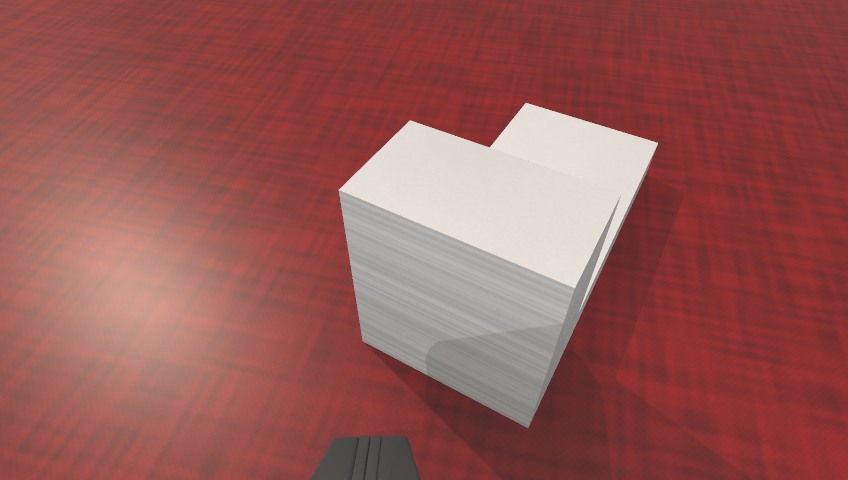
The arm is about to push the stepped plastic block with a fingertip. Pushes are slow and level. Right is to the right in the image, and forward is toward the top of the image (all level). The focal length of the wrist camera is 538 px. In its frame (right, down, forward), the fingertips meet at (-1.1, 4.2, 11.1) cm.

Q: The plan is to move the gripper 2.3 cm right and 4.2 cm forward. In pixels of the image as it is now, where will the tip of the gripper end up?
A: (469, 285)

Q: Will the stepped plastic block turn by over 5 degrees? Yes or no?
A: No

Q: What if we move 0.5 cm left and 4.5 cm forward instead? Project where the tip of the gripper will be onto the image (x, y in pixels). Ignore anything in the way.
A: (362, 276)

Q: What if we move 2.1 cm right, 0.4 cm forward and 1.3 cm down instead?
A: (466, 450)

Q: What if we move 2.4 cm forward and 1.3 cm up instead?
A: (374, 309)

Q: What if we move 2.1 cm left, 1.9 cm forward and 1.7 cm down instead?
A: (298, 397)

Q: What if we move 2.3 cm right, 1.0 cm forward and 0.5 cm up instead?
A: (479, 388)
